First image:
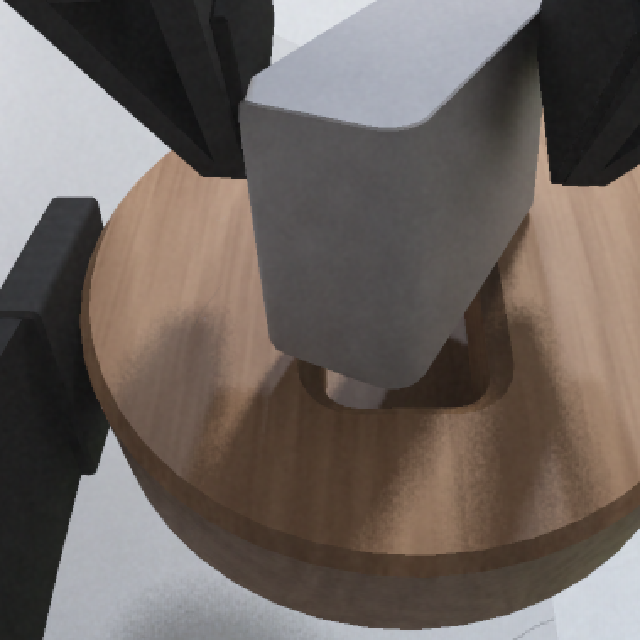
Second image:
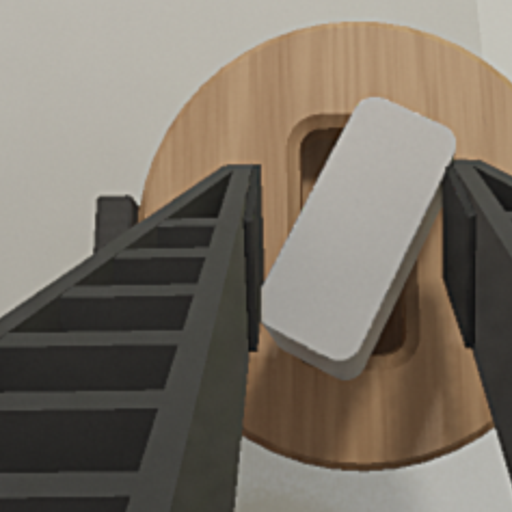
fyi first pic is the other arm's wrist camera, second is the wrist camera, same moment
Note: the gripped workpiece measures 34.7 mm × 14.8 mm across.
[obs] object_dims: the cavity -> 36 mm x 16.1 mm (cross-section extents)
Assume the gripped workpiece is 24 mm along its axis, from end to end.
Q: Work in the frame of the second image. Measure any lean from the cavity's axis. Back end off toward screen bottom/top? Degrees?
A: Toward screen top, 9°

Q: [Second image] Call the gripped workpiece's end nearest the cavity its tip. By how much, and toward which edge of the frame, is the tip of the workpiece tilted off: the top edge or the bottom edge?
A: 9° toward the bottom edge

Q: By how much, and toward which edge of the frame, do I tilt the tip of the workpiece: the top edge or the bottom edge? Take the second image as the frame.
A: 9° toward the top edge

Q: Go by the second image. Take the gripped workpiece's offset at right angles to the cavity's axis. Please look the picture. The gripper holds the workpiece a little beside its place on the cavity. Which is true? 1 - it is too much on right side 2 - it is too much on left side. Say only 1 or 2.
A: 1

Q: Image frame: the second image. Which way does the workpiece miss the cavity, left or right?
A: right

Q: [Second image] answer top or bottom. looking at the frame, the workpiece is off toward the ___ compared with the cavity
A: bottom

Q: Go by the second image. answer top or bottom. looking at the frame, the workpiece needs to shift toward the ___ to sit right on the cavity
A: top

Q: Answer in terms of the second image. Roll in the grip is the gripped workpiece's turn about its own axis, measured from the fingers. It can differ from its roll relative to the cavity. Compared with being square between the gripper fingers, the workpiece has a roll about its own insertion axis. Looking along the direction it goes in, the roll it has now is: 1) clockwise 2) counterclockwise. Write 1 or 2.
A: 1

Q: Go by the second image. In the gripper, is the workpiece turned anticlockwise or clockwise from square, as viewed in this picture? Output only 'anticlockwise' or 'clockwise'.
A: clockwise

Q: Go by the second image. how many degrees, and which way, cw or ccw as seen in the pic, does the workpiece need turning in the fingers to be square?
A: 28° ccw

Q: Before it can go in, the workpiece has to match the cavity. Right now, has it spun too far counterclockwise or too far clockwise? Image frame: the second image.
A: clockwise

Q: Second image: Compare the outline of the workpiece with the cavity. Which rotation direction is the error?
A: Clockwise

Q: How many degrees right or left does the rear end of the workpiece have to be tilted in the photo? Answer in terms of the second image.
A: 2° right.

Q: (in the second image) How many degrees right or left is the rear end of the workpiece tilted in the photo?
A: 2° left.

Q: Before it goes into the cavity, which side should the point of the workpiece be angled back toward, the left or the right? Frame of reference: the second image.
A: It should be angled back toward the left.
